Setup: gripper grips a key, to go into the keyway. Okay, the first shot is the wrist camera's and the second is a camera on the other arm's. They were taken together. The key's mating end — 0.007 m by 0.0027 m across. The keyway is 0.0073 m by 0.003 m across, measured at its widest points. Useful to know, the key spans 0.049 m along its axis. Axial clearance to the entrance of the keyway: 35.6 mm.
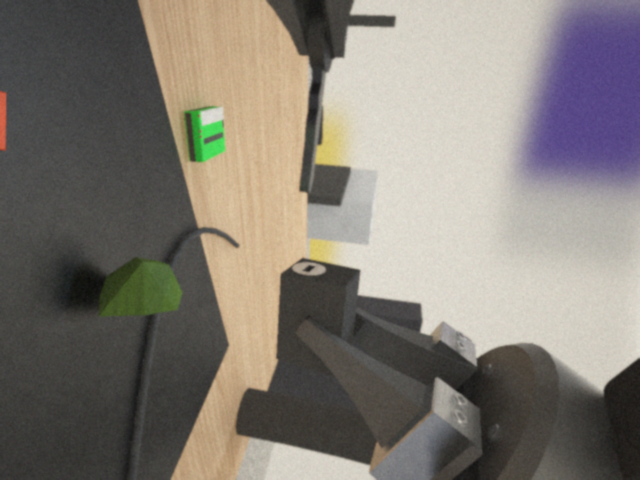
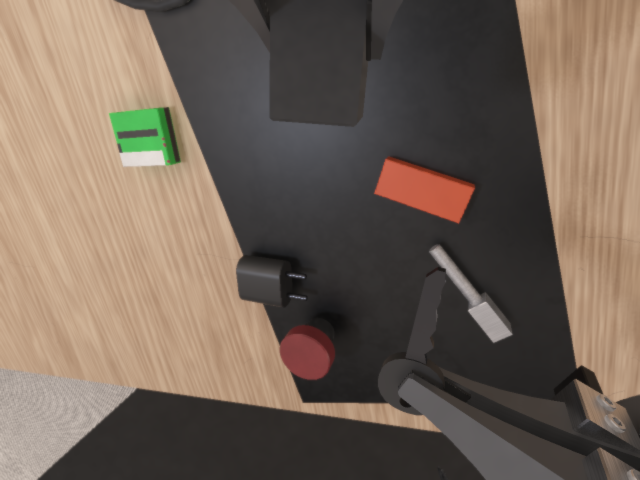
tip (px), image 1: [304, 192]
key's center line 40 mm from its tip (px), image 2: [410, 385]
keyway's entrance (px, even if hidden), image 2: [327, 118]
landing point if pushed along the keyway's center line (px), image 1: [296, 313]
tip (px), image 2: [441, 269]
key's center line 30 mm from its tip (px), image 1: [319, 69]
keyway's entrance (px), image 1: [309, 268]
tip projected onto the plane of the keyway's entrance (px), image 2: [470, 132]
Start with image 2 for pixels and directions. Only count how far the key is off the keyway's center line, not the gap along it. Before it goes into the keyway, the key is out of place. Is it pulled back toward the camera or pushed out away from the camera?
Pulled back
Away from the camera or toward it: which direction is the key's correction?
Away from the camera.
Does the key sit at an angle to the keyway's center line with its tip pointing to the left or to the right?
right
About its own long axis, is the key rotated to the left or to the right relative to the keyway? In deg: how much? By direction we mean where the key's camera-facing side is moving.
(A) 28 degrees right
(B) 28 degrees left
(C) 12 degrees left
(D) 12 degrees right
C
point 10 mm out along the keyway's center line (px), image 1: [310, 243]
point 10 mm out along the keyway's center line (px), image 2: [325, 155]
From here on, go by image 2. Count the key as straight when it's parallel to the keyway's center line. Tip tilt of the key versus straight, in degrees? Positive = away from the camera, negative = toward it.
+2°
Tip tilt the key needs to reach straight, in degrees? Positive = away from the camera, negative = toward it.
-2°
